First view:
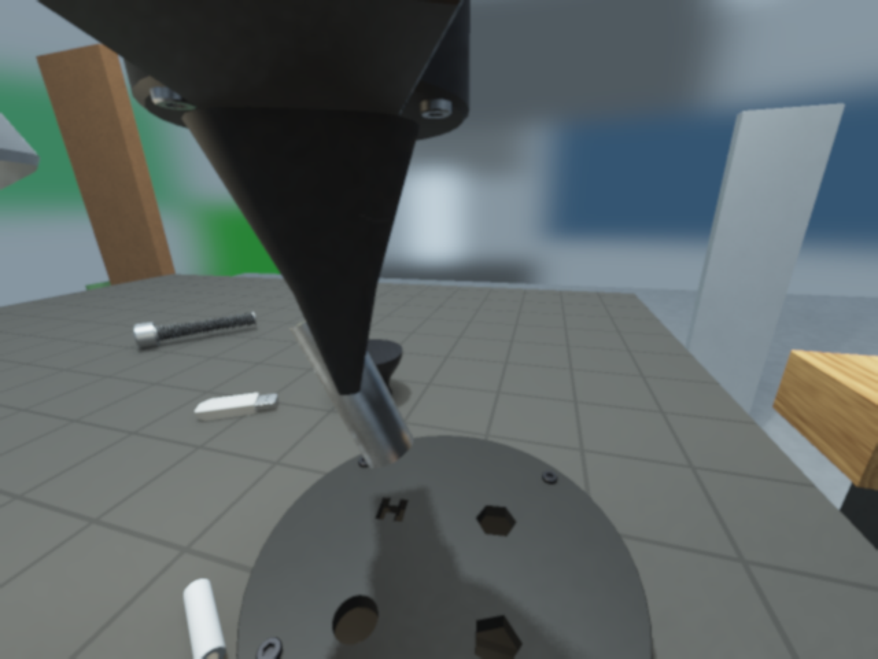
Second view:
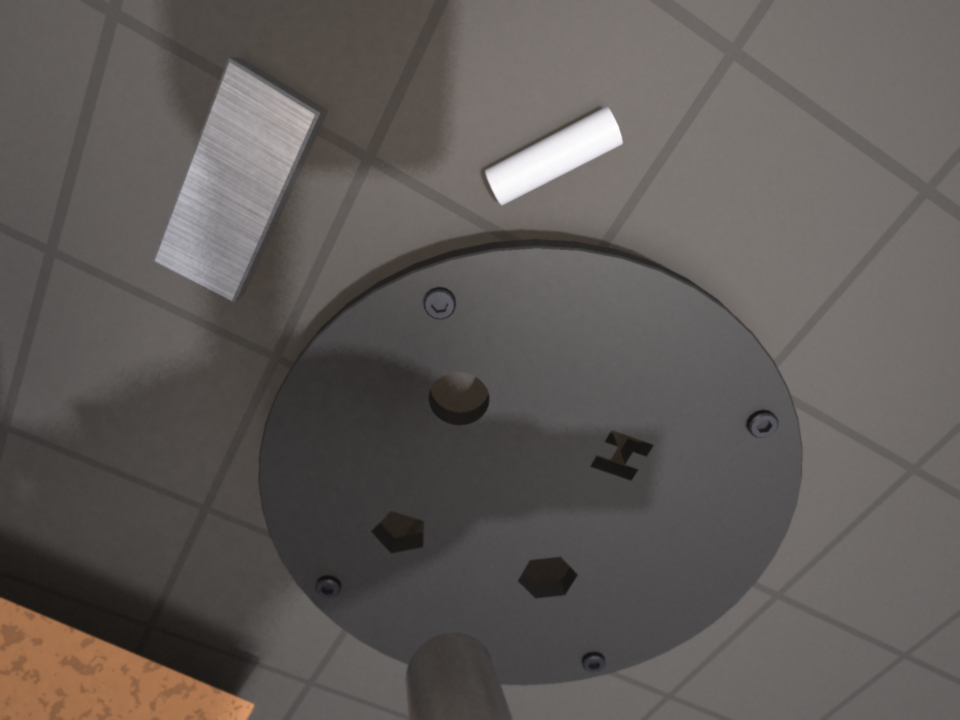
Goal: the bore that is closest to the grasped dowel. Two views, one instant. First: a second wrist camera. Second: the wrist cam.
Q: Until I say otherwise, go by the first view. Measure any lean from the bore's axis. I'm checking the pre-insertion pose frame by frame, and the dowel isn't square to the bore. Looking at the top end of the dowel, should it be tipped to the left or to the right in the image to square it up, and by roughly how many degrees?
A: To the right, about 21°

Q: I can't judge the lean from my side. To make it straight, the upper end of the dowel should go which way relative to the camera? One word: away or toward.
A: toward

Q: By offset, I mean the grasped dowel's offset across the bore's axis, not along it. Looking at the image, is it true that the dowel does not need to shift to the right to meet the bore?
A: Yes

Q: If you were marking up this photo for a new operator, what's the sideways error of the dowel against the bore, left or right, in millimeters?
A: Right, 13.7 mm

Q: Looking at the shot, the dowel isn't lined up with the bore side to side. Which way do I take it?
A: Left
